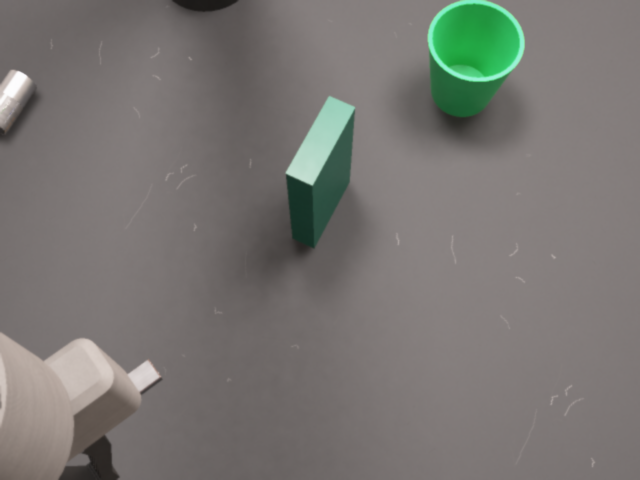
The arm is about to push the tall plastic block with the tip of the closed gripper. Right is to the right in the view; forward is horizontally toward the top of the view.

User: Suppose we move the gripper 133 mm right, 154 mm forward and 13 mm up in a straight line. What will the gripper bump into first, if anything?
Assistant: Nothing
